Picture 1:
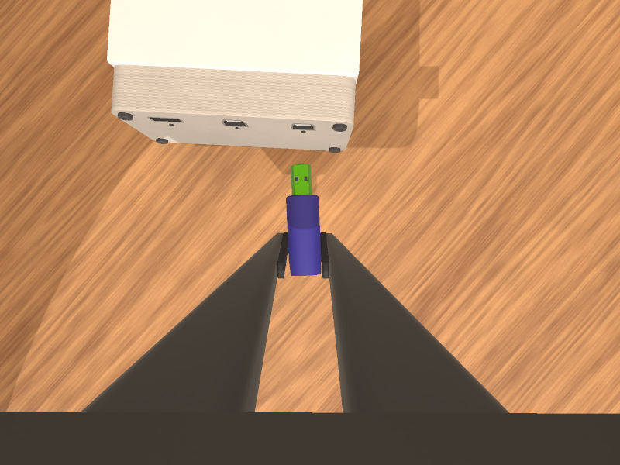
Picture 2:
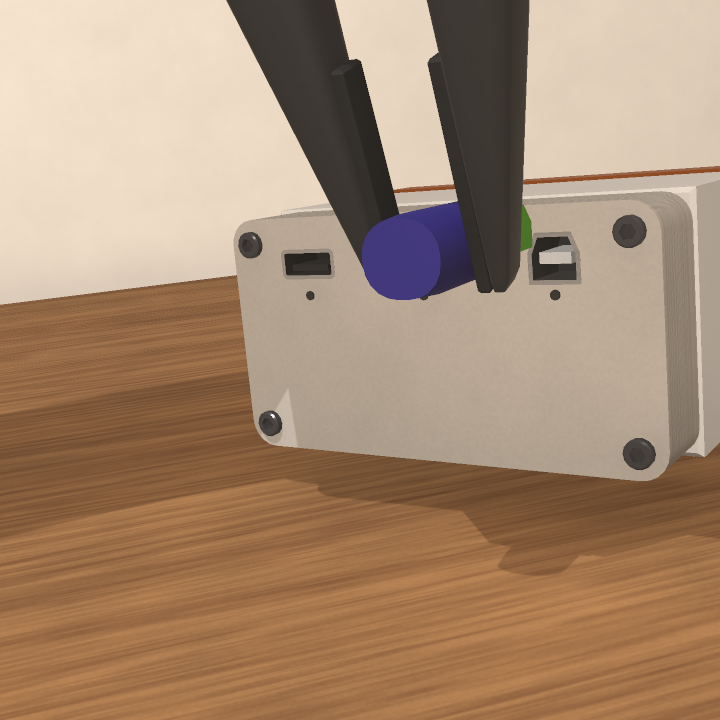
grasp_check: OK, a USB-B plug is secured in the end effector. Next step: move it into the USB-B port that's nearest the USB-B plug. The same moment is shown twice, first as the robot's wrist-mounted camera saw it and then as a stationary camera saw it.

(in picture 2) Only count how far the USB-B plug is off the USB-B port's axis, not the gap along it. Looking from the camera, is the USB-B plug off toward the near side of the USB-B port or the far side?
Near side
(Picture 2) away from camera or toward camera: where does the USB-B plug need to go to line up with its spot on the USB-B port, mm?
away from camera, 2.0 mm
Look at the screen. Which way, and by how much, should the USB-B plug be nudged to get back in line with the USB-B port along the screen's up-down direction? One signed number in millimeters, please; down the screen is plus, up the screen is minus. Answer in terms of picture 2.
+7.7 mm
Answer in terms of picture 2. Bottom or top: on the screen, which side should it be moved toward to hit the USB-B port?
bottom
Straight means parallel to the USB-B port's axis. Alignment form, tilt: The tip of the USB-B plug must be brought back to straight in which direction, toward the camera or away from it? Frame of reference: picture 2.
The tip must be brought back 6° toward the camera.
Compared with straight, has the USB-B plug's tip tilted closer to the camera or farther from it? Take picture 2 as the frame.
Farther from the camera.
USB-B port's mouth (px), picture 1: (303, 126)
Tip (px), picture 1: (300, 165)
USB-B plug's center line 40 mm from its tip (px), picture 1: (305, 267)
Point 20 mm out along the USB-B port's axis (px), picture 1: (300, 174)
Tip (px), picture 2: (509, 226)
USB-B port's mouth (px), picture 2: (553, 258)
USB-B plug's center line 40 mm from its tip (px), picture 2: (409, 256)
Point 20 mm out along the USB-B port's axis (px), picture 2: (505, 274)
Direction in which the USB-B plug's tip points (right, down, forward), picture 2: [0.46, -0.21, 0.86]
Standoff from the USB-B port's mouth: 17.8 mm
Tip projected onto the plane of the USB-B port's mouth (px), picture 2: (552, 215)
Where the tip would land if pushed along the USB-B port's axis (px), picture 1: (303, 121)
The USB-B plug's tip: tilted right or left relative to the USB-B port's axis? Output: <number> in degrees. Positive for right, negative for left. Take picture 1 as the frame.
-6
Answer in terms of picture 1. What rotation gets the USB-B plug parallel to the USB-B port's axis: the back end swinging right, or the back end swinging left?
Left
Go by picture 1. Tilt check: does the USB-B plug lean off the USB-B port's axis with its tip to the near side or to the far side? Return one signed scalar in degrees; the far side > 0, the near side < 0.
0
